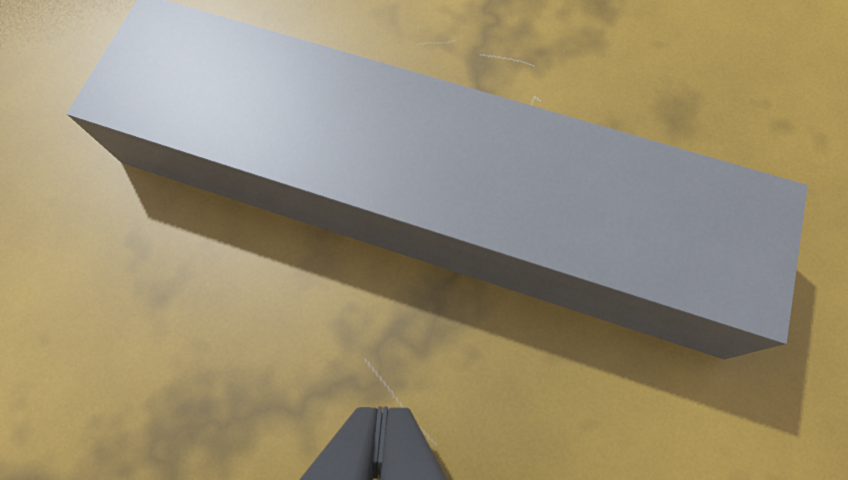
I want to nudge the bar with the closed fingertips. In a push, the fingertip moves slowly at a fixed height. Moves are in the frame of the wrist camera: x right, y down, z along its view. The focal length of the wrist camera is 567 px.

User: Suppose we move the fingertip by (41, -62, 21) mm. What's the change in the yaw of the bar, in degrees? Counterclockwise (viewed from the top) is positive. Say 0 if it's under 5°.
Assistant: 24

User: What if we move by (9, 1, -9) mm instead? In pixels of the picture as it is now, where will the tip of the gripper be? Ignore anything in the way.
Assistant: (420, 430)

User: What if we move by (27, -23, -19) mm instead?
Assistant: (515, 325)
